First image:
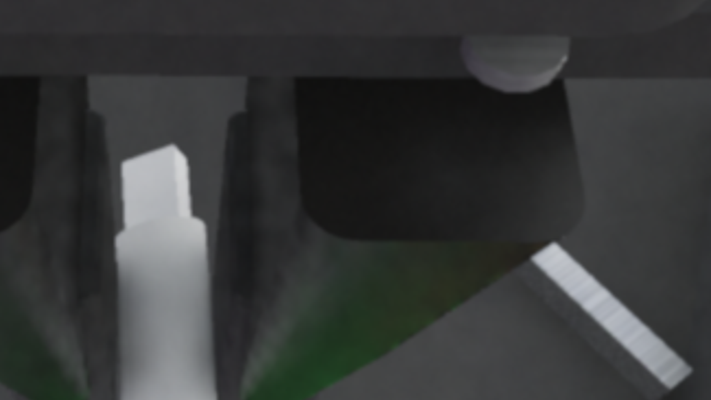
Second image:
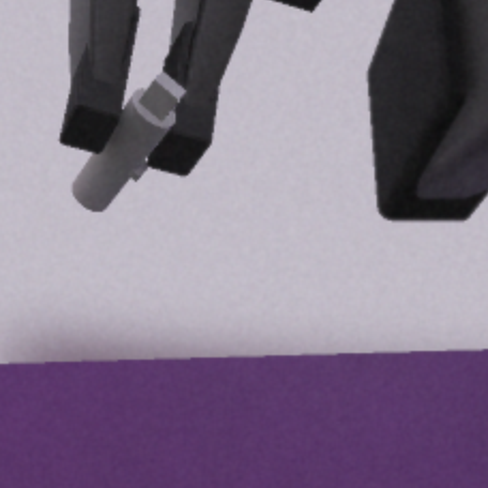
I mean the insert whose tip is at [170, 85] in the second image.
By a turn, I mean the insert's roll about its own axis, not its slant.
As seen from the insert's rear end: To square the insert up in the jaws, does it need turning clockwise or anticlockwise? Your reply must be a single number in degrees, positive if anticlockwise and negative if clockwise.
-27
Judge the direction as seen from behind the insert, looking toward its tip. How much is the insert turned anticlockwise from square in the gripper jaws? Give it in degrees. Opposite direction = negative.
27
